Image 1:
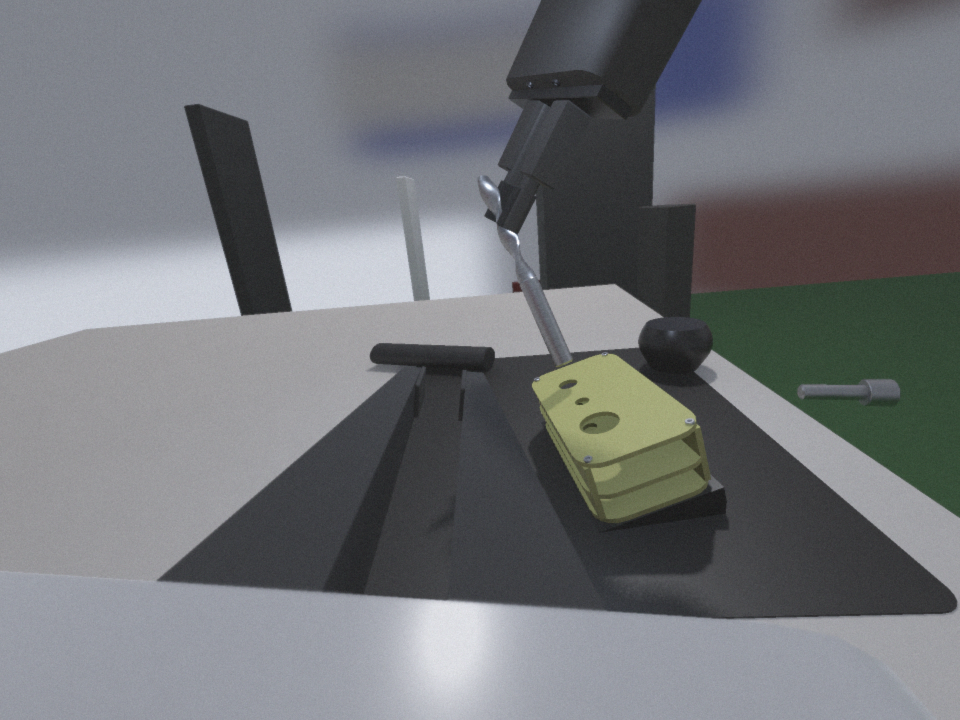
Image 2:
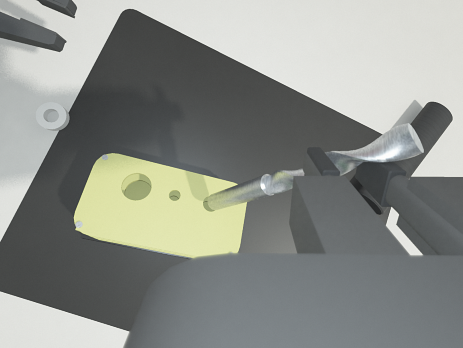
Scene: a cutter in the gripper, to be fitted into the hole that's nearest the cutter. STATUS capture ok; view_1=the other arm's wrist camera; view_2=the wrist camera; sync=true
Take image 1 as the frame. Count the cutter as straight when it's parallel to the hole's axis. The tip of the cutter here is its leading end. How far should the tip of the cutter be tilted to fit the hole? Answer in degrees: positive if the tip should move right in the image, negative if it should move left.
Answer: -6.3°
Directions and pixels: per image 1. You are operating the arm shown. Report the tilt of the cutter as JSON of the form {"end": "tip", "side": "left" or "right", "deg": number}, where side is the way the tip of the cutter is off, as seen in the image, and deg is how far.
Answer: {"end": "tip", "side": "right", "deg": 6.3}
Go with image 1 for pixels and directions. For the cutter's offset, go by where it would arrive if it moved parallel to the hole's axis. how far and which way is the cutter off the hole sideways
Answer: 1.7 mm right
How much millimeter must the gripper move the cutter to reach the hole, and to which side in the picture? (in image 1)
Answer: 1.7 mm to the left
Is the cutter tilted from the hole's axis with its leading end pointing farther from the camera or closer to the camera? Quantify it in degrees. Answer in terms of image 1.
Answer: Closer, 20.6°
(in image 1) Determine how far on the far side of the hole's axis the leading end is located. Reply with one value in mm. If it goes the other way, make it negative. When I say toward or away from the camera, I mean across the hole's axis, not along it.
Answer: 0.6
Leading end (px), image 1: (564, 364)
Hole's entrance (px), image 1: (568, 384)
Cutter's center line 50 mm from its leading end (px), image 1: (533, 292)
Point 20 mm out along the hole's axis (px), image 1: (559, 356)
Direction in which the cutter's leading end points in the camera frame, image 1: [0.39, 0.92, -0.04]
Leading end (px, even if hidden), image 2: (214, 202)
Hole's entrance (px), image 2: (210, 203)
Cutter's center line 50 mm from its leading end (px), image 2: (259, 187)
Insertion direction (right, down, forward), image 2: [-0.25, 0.32, 0.91]
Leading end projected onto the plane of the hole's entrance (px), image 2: (210, 206)
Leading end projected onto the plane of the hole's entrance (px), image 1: (570, 382)
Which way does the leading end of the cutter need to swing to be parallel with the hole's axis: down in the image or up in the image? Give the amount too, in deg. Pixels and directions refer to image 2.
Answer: Down, 0.9°
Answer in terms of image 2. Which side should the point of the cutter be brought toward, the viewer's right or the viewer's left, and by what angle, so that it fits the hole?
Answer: The viewer's right, 21.4°
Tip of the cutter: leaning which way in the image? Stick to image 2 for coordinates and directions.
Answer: Left
